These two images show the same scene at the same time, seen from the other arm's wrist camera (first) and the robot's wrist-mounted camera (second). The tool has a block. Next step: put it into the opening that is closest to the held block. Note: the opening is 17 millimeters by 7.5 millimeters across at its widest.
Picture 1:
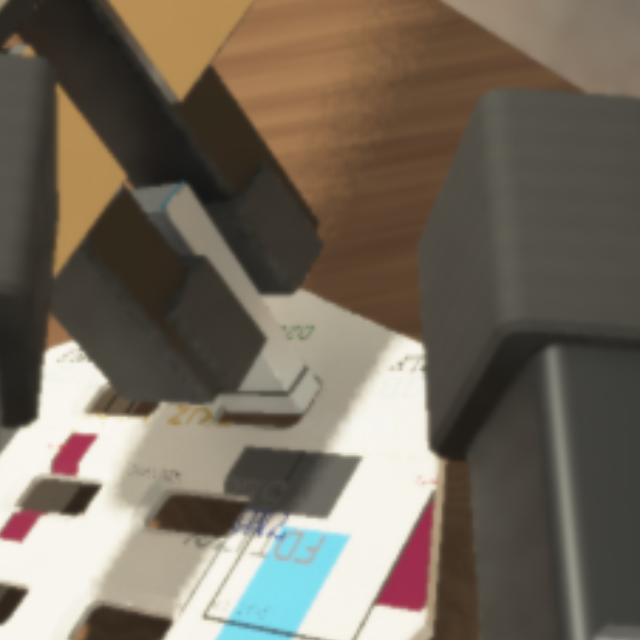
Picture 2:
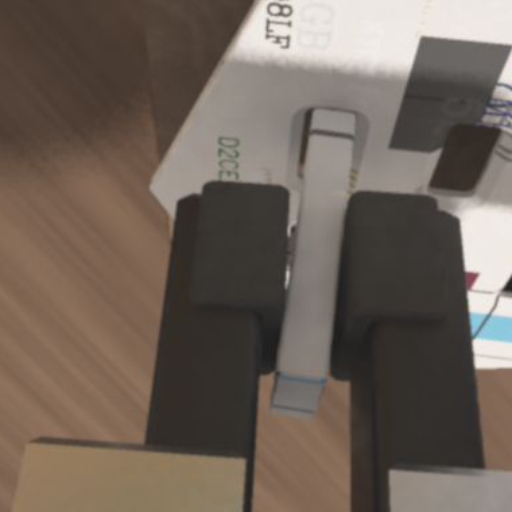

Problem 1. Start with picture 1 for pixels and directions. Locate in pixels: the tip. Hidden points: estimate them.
(273, 400)
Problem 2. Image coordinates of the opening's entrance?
(259, 400)
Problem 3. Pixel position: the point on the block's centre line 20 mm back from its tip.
(204, 298)
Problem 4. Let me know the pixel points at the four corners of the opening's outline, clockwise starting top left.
(229, 381), (315, 384), (291, 422), (205, 416)
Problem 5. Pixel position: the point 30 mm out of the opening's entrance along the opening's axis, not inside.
(156, 251)
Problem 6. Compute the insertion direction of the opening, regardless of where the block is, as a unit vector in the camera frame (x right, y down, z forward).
[0.52, 0.75, 0.40]
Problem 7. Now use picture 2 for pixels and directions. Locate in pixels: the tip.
(328, 143)
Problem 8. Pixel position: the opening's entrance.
(325, 154)
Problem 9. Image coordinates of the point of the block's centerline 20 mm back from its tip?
(312, 265)
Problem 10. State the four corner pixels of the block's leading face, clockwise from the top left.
(314, 106), (357, 112), (341, 176), (303, 171)
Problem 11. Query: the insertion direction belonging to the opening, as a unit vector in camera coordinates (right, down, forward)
[0.13, -0.85, 0.51]
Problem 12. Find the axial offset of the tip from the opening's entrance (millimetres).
0.5
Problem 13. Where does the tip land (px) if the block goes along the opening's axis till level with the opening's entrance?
(328, 140)
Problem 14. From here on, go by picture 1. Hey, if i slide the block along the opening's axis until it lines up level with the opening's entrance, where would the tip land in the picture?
(275, 402)
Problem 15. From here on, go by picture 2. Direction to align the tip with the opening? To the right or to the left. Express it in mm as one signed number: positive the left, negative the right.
0.4
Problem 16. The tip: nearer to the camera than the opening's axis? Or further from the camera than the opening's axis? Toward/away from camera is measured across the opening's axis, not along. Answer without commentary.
nearer
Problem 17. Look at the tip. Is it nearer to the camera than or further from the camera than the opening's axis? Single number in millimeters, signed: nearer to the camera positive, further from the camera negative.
3.3
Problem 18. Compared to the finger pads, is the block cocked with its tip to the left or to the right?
right
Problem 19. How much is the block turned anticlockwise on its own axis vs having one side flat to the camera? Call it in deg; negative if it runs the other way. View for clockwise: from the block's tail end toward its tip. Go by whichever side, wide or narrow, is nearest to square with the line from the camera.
-2
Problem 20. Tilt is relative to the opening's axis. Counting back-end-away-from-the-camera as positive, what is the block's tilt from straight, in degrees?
2 degrees
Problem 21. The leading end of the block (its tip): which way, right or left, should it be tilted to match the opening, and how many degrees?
Left, 2°
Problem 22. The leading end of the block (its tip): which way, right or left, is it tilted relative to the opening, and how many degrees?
Right, 2°
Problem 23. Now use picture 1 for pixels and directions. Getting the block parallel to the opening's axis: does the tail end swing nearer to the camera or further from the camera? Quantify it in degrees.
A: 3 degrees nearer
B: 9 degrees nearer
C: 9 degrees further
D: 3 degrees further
A
